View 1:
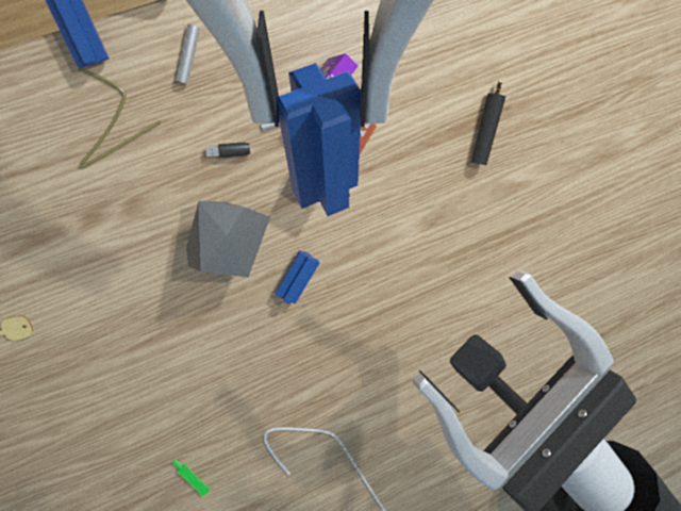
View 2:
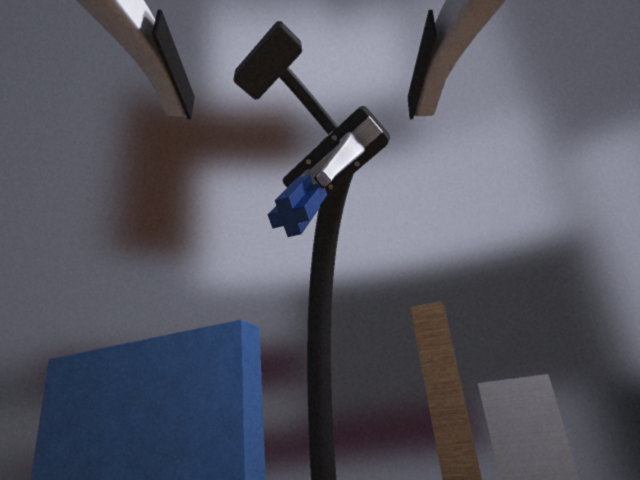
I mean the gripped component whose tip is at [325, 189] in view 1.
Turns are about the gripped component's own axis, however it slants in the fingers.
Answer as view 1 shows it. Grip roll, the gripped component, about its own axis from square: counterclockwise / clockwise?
counterclockwise
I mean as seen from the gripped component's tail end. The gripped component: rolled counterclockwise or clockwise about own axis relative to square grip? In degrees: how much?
counterclockwise, 26°
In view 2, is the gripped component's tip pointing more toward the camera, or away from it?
toward
